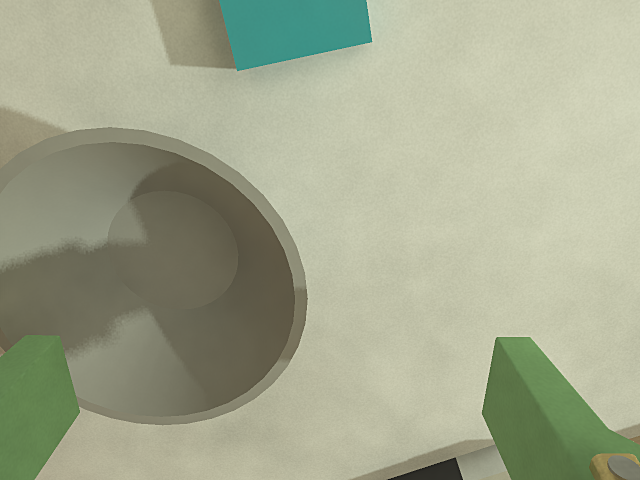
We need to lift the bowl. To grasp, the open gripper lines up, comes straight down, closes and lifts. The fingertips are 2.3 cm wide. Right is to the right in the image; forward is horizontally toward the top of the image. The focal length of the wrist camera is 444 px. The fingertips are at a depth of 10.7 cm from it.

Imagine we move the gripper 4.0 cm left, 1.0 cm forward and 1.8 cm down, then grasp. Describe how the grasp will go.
The fingers miss it, and close on air.
